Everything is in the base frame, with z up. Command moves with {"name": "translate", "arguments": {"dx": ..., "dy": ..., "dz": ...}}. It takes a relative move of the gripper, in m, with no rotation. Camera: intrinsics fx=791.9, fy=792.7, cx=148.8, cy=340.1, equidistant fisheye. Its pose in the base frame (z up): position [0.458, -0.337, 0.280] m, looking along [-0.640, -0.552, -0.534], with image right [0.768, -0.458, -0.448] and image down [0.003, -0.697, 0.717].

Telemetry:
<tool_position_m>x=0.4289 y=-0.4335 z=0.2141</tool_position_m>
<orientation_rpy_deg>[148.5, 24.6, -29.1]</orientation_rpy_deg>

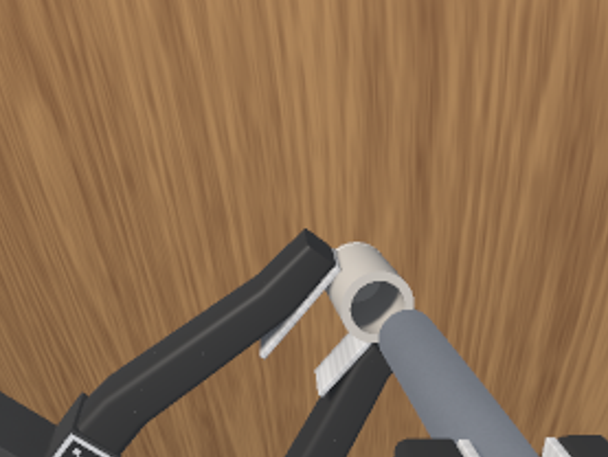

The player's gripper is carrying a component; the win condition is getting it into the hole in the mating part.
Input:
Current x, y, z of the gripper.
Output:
x=0.4289 y=-0.4335 z=0.2141
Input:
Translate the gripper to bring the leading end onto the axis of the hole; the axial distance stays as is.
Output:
{"name": "translate", "arguments": {"dx": -0.0009, "dy": -0.0012, "dz": 0.0011}}
